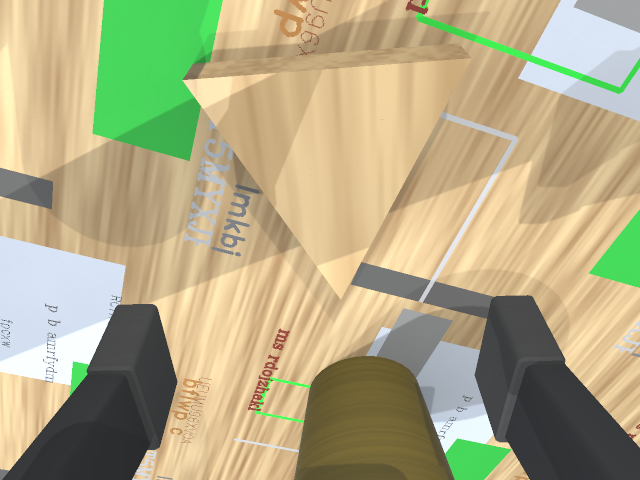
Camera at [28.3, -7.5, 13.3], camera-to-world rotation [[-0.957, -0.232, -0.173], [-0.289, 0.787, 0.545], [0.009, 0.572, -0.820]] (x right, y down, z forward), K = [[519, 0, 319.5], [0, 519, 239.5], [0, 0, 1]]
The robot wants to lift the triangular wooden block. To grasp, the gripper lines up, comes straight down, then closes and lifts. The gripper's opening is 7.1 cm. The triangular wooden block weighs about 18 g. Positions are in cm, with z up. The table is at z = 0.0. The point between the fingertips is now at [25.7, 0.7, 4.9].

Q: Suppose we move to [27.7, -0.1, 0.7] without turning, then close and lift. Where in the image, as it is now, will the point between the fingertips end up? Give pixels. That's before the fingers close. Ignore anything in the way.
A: [260, 196]

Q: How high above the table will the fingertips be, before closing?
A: 0.7 cm

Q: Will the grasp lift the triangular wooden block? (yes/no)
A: no
